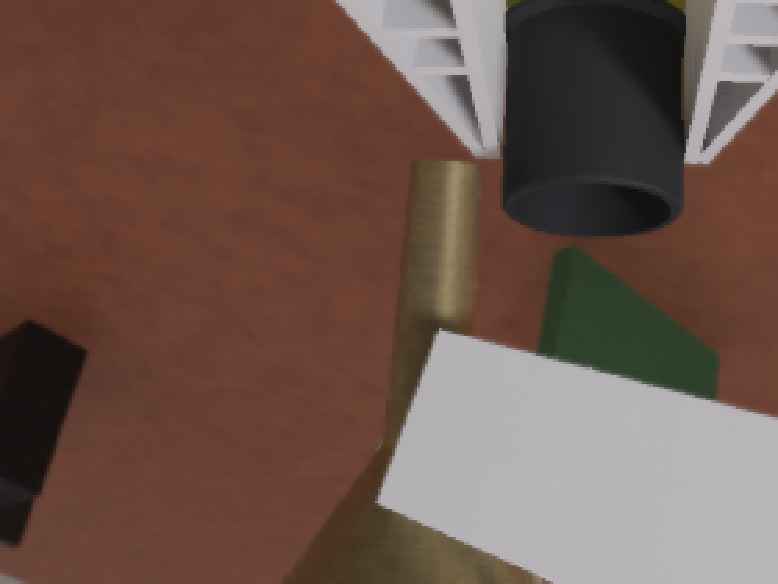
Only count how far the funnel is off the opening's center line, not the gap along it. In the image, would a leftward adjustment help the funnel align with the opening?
No
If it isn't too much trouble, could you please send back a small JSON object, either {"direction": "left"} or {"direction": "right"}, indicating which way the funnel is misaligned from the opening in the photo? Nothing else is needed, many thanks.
{"direction": "left"}
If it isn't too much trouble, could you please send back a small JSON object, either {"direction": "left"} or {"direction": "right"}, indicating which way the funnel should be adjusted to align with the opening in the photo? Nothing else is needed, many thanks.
{"direction": "right"}
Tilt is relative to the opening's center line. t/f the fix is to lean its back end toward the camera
true
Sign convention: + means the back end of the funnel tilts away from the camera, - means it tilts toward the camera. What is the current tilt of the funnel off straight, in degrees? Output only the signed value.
+14
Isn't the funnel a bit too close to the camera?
Yes
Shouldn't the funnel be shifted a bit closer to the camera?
No
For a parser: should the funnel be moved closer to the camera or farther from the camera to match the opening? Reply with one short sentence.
It should be moved farther from the camera.
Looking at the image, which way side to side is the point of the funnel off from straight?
Right
